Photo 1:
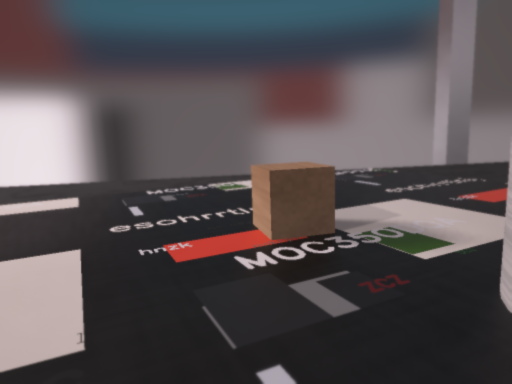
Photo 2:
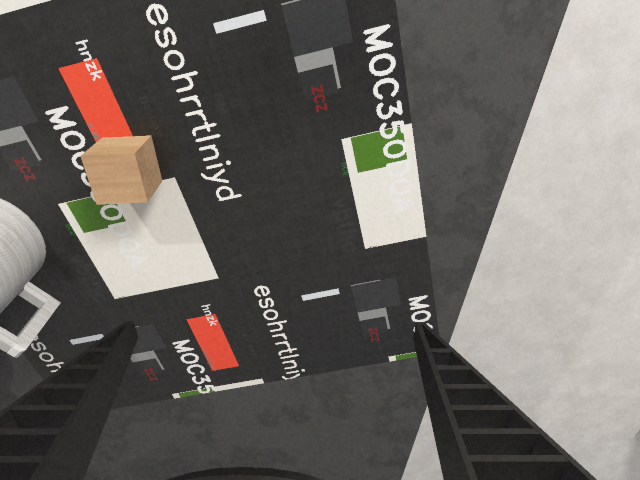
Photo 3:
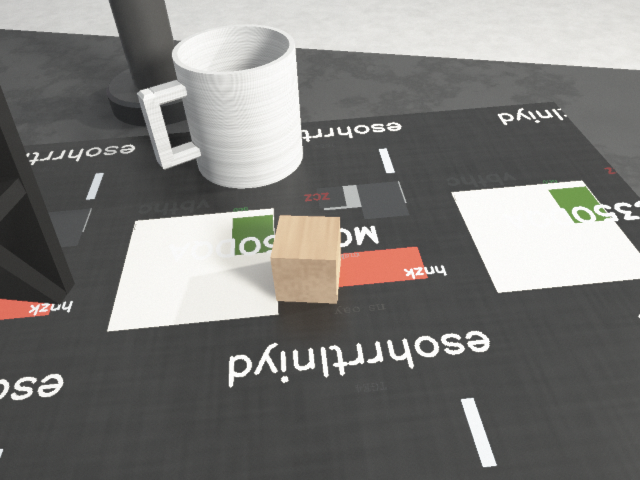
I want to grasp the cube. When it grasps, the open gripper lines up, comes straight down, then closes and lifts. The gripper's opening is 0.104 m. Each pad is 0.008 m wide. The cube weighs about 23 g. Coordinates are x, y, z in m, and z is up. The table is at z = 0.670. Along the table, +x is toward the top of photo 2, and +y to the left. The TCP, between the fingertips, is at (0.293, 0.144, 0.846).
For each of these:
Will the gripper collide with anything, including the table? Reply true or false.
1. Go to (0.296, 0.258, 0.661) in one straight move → true
